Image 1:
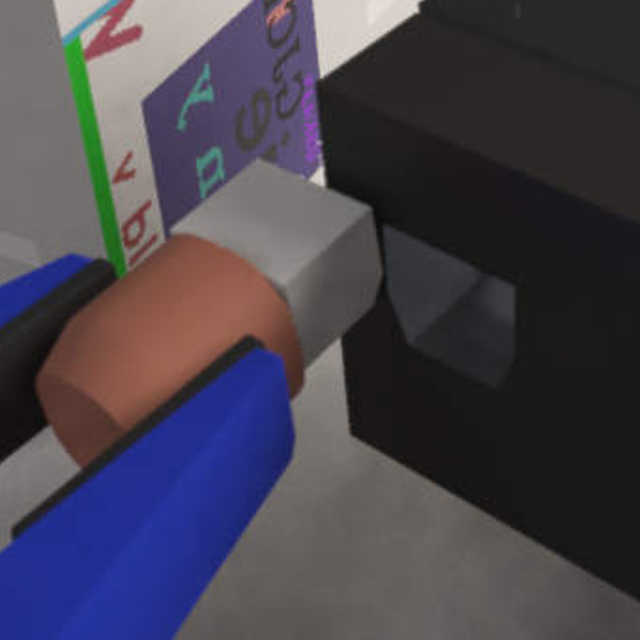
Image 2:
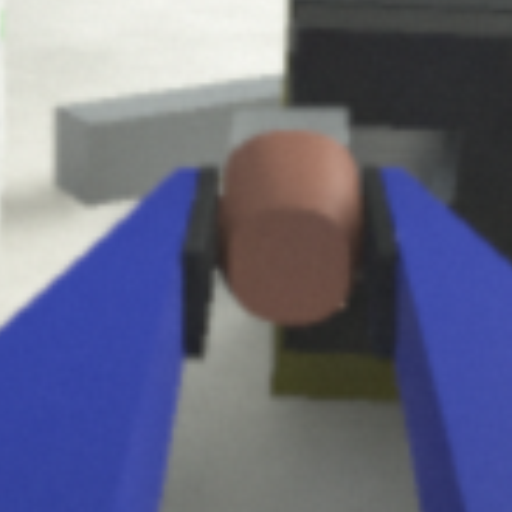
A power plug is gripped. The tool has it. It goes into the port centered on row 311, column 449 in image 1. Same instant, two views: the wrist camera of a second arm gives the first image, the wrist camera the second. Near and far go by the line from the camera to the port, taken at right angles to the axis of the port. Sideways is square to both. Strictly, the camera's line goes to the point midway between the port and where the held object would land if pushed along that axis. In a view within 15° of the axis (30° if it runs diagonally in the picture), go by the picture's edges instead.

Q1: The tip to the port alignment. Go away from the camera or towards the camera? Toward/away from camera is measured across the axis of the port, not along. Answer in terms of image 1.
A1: towards

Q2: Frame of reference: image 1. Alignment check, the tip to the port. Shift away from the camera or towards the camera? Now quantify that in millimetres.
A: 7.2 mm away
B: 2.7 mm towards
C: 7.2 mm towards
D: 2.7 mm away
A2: C

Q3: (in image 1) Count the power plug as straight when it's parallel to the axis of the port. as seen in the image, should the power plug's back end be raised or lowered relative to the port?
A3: it should be raised.

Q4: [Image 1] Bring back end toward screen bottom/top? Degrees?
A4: Toward screen top, 2.5°

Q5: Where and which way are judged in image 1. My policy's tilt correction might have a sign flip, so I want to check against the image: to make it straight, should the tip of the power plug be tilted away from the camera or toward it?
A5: The tip should be tilted away from the camera.

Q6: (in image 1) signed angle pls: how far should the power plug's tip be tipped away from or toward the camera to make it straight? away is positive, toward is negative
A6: +3.3°

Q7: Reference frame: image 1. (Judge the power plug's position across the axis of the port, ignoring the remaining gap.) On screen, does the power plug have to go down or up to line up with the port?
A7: Down

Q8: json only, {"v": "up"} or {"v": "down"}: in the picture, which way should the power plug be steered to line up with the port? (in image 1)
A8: {"v": "down"}
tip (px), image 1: (325, 234)
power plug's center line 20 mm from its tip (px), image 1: (192, 352)
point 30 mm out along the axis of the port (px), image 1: (246, 500)
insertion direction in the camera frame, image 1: [0.60, -0.47, 0.65]
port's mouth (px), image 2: (398, 180)
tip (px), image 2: (290, 157)
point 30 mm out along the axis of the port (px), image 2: (420, 265)
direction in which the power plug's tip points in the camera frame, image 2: [0.00, -0.34, 0.94]
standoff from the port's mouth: 0.7 mm
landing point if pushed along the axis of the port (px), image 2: (290, 156)
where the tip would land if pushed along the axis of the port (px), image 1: (329, 230)

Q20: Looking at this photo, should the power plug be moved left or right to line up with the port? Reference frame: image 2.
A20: It should be moved right.

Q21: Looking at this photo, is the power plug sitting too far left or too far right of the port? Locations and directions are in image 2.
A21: It's sitting too far left.
